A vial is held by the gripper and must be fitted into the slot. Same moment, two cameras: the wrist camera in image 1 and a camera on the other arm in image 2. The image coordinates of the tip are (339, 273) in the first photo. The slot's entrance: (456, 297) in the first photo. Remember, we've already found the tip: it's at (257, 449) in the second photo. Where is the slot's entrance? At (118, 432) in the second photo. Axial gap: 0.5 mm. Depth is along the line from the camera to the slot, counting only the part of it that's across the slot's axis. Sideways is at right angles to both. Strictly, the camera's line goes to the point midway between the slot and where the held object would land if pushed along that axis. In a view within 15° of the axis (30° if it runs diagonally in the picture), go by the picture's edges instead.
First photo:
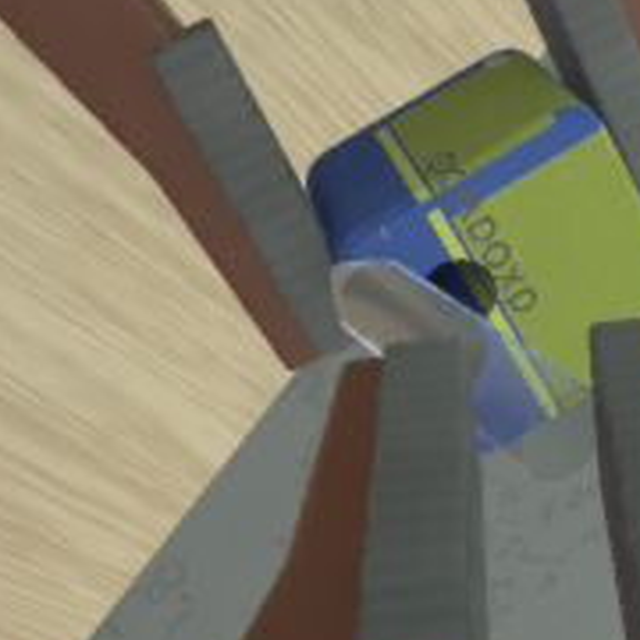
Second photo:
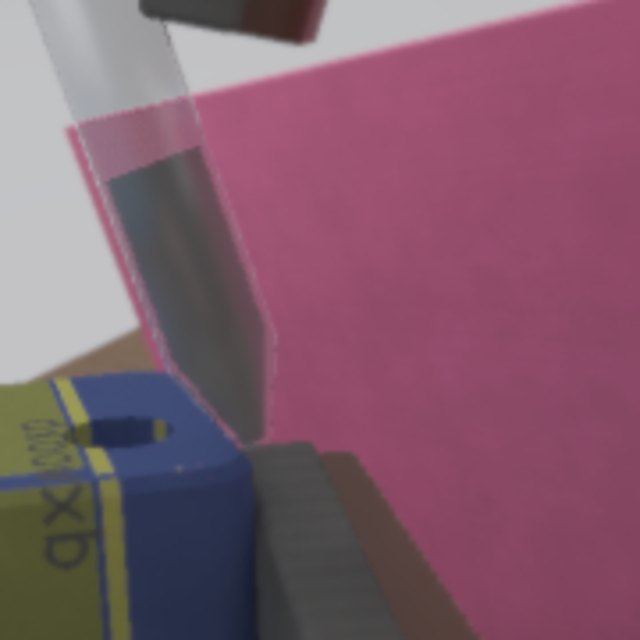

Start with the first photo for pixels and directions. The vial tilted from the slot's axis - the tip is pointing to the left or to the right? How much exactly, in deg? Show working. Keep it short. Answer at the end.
Tip at (339, 273)
30 mm back along its center line: (498, 387)
If it were straight, that would be at (401, 416)
The difference has a component of 99.5 px to the right
At about 11.55 px/mm, that's 99.5 / 11.55 = 8.6 mm
Its back end leans asin(8.6 / 30) = 17° that way, so its tip points to the left
So: Left, 17°

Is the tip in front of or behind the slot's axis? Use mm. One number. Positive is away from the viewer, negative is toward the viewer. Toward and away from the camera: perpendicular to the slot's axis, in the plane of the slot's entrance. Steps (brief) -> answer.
The first photo: tip at (339, 273), slot at (456, 297)
The second photo: tip at (257, 449), slot at (118, 432)
Let g be the gap along the axis, d the offset away from the first photo's camera, and s the offset to the right in the first photo
s ≈ -10.0 mm
In the first photo it looks -8.5 mm out along the axis: 0.5 g + 0.87 d + 0.06 s = -8.5
In the second photo it looks -2.0 mm out along the axis: 0.96 g + 0.28 d - 0.01 s = -2.0
Solving: g = 0.6 mm, d = -9.4 mm
So: -9.4

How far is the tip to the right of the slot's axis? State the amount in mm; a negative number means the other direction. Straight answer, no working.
-10.0
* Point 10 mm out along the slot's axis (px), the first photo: (481, 338)
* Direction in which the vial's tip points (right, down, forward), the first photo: [-0.60, -0.35, 0.72]
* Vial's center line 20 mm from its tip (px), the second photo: (165, 199)
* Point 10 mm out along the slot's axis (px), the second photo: (110, 313)
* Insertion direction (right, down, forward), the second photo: [0.07, 0.96, 0.28]
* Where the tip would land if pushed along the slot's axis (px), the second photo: (257, 455)
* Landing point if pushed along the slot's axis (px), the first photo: (338, 271)

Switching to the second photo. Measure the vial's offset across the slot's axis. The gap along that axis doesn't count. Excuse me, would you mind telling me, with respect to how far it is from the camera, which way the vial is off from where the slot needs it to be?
Too near the camera

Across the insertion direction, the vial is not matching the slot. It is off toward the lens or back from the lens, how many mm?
Toward the lens, 8.3 mm.
